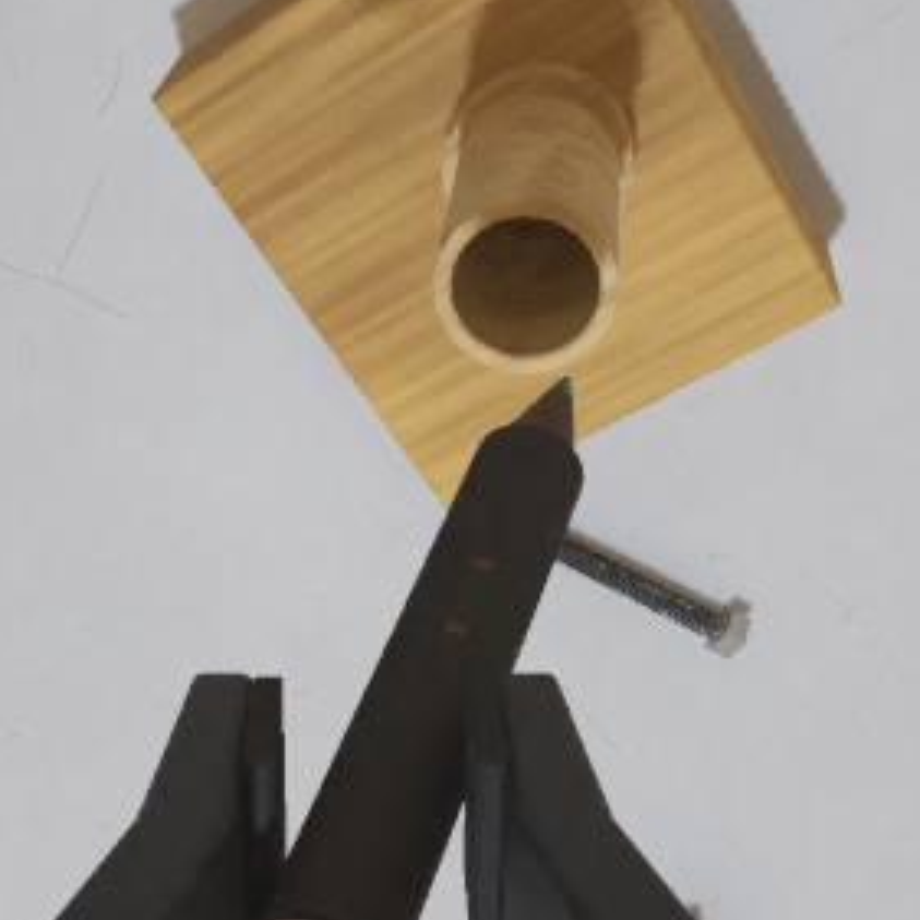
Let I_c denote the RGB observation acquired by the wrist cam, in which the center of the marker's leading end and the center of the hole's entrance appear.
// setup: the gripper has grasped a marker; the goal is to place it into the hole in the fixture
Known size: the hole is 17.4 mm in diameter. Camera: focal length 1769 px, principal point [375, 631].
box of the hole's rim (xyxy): [451, 218, 599, 357]
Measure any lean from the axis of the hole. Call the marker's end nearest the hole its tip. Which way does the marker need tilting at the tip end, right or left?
Left
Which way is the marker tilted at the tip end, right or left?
Right
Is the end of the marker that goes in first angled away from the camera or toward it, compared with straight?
toward
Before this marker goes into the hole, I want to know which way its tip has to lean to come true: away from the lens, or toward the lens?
Away from the lens
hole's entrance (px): [525, 289]
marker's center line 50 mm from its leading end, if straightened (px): [552, 645]
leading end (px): [566, 380]
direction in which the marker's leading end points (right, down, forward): [0.30, -0.64, 0.71]
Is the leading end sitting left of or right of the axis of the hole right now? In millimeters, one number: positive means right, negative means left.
5.4
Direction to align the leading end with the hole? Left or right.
left
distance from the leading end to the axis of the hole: 5.9 mm
